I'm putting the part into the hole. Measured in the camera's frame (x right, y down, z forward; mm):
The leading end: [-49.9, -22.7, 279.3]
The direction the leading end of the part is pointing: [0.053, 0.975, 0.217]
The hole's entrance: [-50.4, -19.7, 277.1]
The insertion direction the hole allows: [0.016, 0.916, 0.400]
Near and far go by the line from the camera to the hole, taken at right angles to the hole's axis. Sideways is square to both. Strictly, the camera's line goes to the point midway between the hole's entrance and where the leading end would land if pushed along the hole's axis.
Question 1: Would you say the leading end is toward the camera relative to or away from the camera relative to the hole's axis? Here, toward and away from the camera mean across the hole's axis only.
away
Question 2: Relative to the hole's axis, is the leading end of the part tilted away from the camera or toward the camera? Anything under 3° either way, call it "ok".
toward
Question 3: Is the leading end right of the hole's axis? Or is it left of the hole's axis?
right
